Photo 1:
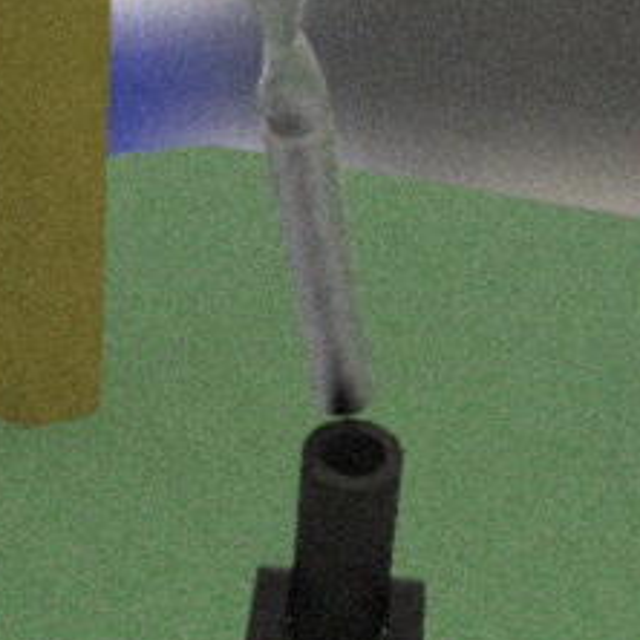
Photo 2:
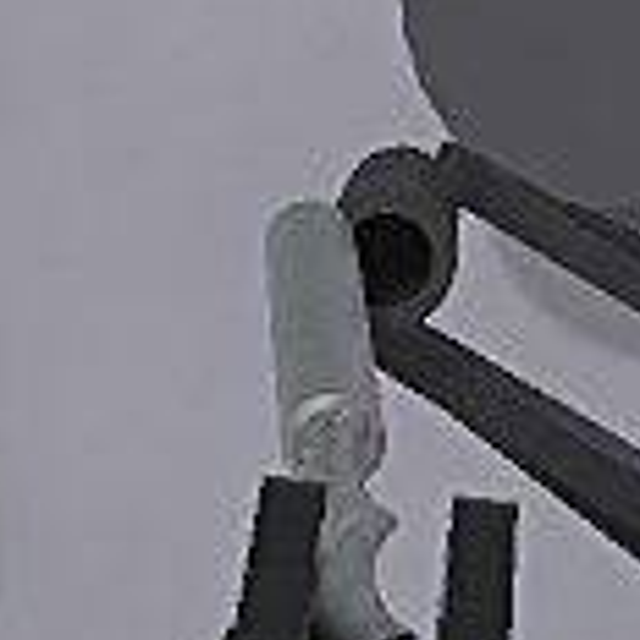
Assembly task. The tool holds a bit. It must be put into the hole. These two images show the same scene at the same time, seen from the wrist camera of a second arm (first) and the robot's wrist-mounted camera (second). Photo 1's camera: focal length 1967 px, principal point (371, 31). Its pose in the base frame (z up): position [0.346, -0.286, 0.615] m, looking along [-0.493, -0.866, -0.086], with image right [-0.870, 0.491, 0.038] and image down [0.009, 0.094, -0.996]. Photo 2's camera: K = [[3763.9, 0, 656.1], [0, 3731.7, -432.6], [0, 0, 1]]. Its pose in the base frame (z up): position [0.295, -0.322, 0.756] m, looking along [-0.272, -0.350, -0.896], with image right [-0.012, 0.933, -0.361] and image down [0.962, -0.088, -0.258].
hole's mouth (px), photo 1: (352, 453)
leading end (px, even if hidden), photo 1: (345, 395)
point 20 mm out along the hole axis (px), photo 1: (373, 235)
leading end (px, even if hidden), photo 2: (309, 240)
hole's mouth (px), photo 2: (386, 259)
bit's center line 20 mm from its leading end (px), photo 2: (325, 376)
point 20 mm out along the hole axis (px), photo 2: (376, 296)
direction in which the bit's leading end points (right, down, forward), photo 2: [-0.13, -0.15, 0.98]
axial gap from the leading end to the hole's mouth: 2 mm
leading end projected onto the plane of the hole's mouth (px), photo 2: (310, 237)
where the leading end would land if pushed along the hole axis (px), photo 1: (343, 414)
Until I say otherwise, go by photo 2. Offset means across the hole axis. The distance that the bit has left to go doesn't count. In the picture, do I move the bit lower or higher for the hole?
Move it lower in the picture.
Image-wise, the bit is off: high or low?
High
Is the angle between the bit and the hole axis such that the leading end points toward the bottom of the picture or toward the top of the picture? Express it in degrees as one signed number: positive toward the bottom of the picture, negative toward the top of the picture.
-14
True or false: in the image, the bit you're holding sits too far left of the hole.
True
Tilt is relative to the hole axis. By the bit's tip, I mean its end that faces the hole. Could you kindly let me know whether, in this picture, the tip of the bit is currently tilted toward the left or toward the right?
The tip is tilted toward the left.
